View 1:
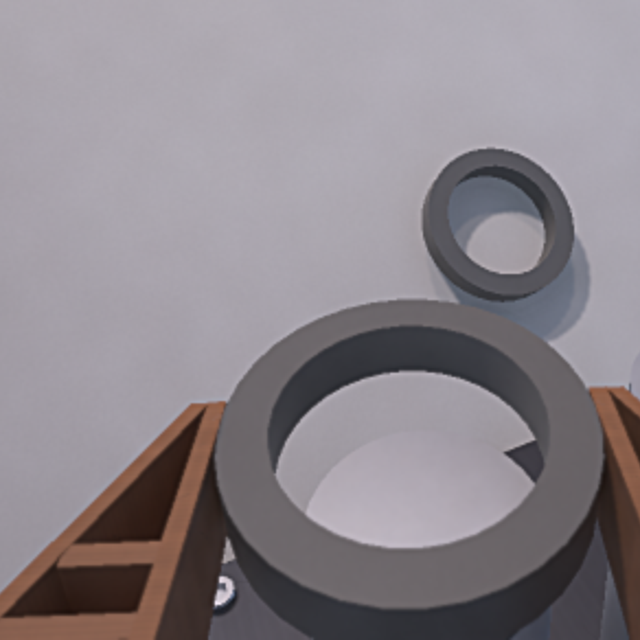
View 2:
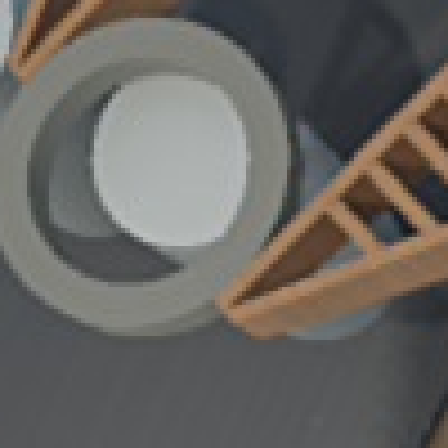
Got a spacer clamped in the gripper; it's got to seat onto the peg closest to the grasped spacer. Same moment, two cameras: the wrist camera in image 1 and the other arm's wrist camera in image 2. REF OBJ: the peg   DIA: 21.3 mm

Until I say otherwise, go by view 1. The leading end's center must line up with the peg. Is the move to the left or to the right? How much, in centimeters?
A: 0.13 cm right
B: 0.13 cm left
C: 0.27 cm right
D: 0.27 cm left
A
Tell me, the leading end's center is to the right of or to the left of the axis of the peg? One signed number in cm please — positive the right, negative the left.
-0.13
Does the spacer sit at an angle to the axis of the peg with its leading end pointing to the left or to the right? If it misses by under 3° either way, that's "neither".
neither
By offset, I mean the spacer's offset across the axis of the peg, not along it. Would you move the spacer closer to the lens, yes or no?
Yes
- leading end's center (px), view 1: (410, 467)
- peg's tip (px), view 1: (426, 529)
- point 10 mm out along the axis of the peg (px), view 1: (424, 441)
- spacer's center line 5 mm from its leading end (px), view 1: (408, 425)
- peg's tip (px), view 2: (186, 148)
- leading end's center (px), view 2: (155, 184)
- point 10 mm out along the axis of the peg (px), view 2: (154, 122)
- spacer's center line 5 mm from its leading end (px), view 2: (138, 172)
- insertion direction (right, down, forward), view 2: [0.31, 0.20, 0.93]
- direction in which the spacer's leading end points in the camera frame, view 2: [0.31, 0.20, 0.93]
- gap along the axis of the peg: 0.16 cm
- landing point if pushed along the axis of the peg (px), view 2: (160, 188)
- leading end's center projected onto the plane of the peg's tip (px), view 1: (410, 480)
